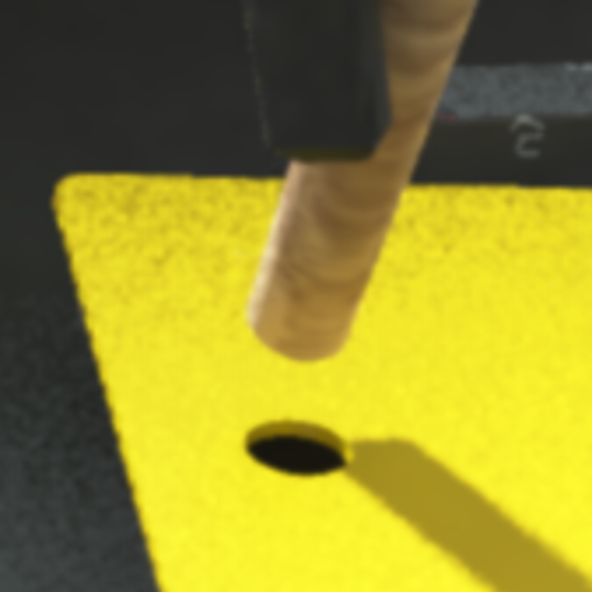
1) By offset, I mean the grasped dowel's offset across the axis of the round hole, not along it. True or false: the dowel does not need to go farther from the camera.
True
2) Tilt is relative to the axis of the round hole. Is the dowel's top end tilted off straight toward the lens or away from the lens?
Toward the lens, 19 degrees.
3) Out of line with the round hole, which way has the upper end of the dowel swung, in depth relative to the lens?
Toward the lens
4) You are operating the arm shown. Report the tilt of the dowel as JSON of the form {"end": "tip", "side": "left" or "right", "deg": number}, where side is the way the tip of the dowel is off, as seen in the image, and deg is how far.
{"end": "tip", "side": "left", "deg": 8}
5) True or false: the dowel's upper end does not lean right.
false
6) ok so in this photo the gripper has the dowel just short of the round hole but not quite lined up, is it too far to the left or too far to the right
too far to the left
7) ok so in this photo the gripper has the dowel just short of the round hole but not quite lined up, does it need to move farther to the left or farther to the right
farther to the right
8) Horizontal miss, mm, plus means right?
-1.4 mm
